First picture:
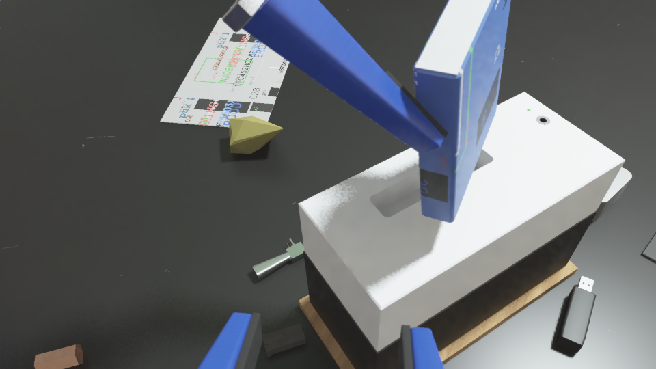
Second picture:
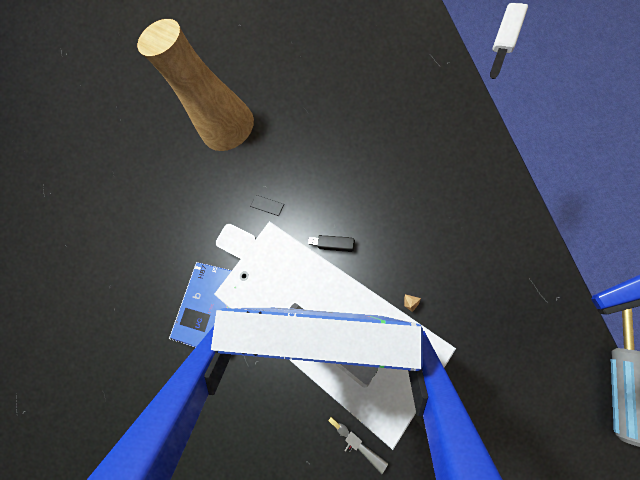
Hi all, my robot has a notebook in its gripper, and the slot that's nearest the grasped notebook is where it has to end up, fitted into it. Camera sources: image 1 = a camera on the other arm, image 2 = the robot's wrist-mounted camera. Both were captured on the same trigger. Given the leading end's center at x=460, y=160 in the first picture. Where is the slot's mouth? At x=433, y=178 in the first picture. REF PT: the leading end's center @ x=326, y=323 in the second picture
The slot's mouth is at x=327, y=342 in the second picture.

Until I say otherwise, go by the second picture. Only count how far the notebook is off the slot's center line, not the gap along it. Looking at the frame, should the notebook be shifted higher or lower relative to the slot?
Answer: Lower

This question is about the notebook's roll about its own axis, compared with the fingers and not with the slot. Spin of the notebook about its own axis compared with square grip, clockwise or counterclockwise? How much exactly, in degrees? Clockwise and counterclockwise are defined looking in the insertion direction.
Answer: 0.0°

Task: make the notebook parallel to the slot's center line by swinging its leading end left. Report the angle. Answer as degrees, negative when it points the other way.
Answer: -8.9

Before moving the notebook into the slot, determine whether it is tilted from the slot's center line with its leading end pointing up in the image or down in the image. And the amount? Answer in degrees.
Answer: 5.2° up

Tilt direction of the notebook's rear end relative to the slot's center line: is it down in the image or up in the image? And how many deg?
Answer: 5.2° down

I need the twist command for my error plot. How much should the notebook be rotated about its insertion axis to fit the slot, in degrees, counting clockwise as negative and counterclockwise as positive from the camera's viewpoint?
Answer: -31.6°

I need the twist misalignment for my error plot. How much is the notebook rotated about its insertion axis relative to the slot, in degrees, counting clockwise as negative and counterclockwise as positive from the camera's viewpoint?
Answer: 31.6°
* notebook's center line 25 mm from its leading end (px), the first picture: x=462, y=126
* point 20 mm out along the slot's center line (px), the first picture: x=438, y=151
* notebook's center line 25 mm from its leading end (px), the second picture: x=324, y=326
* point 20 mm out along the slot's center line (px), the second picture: x=321, y=343
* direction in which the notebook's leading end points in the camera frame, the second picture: [0.06, 0.21, 0.98]
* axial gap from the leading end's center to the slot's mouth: 21.1 mm
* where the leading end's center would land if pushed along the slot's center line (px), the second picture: x=332, y=324
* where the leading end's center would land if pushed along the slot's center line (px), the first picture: x=454, y=188

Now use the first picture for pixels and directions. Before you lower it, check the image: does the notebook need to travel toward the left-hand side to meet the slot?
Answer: Yes

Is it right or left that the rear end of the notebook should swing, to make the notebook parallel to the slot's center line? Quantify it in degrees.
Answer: 5.9° right
